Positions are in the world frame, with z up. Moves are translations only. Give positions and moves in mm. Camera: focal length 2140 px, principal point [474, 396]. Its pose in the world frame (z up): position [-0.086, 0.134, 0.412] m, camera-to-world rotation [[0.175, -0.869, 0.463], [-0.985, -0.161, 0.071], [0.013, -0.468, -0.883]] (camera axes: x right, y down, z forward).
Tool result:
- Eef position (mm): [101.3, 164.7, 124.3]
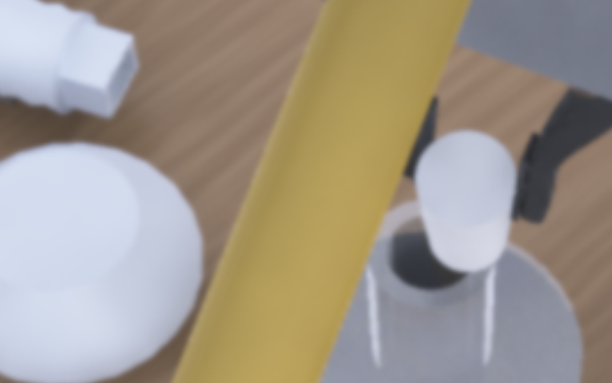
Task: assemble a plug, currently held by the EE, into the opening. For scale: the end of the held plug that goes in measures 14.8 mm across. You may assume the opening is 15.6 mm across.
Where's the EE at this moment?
[101.3, 164.7, 124.3]

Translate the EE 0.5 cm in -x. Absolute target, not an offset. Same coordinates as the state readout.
[96.3, 164.7, 124.3]

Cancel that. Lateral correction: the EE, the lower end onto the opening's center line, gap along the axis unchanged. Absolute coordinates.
[103.2, 171.5, 124.3]
